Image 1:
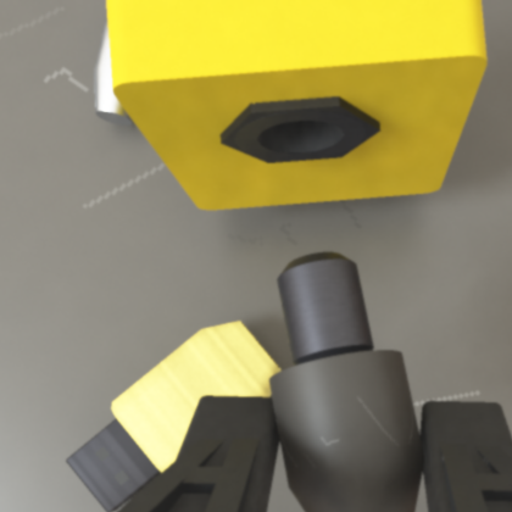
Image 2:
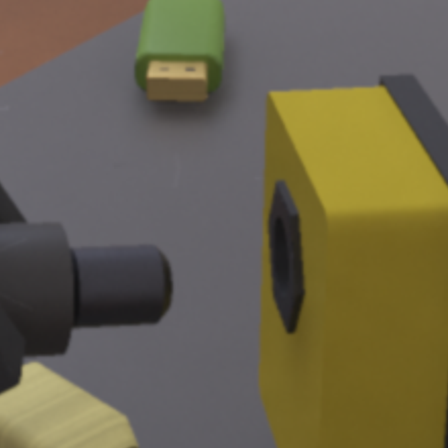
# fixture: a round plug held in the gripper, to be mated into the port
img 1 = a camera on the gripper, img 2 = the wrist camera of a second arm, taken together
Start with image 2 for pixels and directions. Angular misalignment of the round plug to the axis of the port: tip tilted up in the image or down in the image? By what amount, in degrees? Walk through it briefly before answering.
Tip at (165, 283)
20 mm back along its center line: (13, 290)
If it were straight, that would be at (11, 294)
The difference has a component of 3.8 px up in the image
At about 7.85 px/mm, that's 3.8 / 7.85 = 0.5 mm
Its rear end leans asin(0.5 / 20) = 1° that way, so its tip points down in the image
Answer: 1° down

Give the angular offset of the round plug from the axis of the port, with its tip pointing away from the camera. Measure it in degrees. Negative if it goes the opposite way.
8

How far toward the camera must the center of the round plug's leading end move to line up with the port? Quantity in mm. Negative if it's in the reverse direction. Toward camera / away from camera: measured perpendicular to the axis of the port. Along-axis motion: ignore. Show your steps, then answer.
Image 2: tip at (165, 283), port at (281, 256)
Image 1: tip at (314, 262), port at (300, 137)
Let g be the gap along the axis, d the offset away from image 2's camera, and s the offset downward in image 2
s ≈ 2.5 mm
In image 2 it looks 15.4 mm out along the axis: 0.98 g + 0.18 d = 15.4
In image 1 it looks 0.6 mm across the axis (right is positive): -0.86 d + 0.52 s = 0.6
Solving: g = 15.6 mm, d = 0.8 mm
Answer: 0.8
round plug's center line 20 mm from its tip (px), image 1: (345, 414)
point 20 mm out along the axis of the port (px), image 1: (313, 294)
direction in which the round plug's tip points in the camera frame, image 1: [-0.20, -0.97, 0.16]
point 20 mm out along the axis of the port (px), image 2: (130, 266)
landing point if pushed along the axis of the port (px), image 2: (281, 276)
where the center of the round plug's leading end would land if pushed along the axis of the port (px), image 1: (305, 144)
